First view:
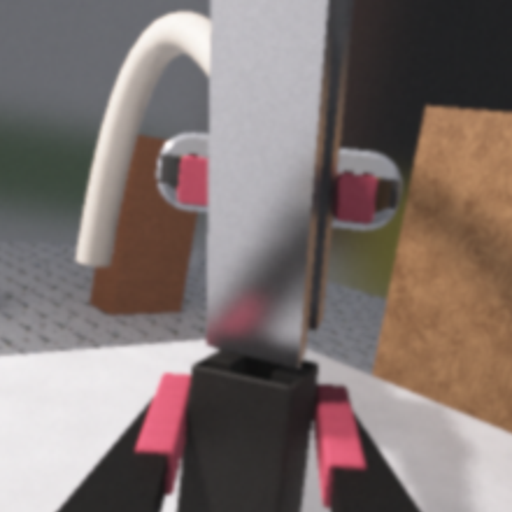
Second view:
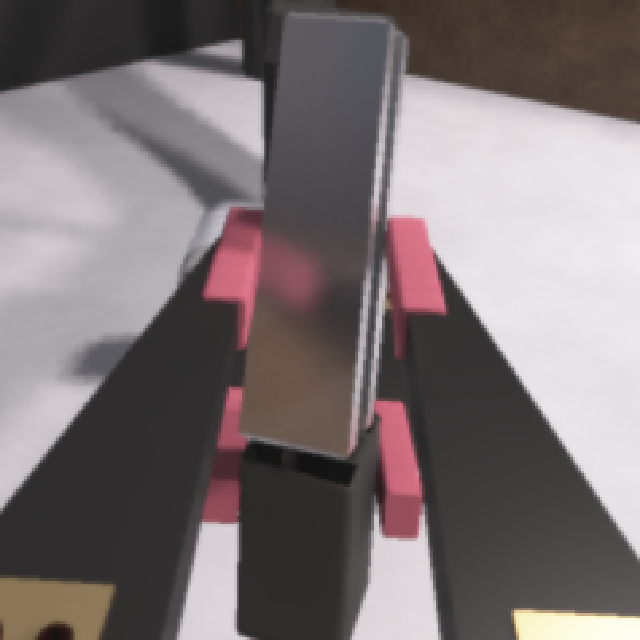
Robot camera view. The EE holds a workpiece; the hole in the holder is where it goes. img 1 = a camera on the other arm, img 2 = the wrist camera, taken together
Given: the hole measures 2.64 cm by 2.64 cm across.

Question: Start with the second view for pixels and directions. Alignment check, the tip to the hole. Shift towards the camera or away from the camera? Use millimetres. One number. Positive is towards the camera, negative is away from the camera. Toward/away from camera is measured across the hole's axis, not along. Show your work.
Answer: The second view: tip at (307, 431), hole at (313, 434)
The first view: tip at (266, 335), hole at (257, 363)
Let g be the gap along the axis, d the offset away from the second view's camera, and s the offset to the right in the second view
s ≈ -1.5 mm
In the second view it looks 0.6 mm out along the axis: 0.77 g + 0.63 d = 0.6
In the first view it looks 8.3 mm out along the axis: 0.96 g - 0.27 d = 8.3
Solving: g = 6.6 mm, d = -7.2 mm
=> -7.2

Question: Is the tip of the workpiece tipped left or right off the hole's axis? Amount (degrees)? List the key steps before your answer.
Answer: Tip at (307, 431)
50 mm back along its center line: (329, 220)
If it were straight, that would be at (317, 241)
The difference has a component of 11.1 px right
At about 4.23 px/mm, that's 11.1 / 4.23 = 2.6 mm
Its tail end leans asin(2.6 / 50) = 3° that way, so its tip points left
=> 3° left

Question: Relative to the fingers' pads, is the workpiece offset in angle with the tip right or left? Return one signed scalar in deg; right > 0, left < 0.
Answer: -3

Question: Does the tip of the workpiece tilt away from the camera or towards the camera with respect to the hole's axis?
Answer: towards

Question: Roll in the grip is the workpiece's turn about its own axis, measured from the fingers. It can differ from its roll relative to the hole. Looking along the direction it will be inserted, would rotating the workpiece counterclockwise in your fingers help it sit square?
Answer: Yes

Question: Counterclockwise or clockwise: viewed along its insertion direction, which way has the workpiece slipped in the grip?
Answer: It has slipped clockwise in the grip.

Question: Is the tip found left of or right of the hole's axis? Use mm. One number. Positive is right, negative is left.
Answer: -1.5

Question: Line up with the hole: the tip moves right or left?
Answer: right
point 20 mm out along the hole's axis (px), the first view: (266, 292)
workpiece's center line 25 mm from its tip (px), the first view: (270, 257)
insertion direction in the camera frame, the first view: [-0.11, 0.99, 0.09]
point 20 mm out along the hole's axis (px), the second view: (317, 364)
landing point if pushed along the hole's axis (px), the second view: (306, 455)
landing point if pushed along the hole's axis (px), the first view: (264, 357)
